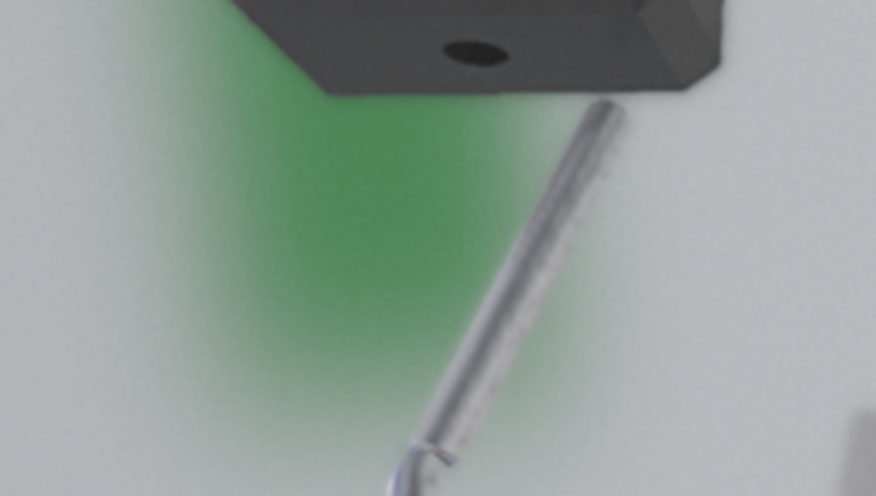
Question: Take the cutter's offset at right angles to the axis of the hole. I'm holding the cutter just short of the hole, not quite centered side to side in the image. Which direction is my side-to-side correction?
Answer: Leftward.
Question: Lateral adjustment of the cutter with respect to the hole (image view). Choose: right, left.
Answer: Left
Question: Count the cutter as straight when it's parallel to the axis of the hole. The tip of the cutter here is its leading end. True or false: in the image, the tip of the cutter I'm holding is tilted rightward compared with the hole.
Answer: True
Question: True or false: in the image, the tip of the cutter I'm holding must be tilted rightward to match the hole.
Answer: False
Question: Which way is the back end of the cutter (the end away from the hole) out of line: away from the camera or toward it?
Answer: Toward it
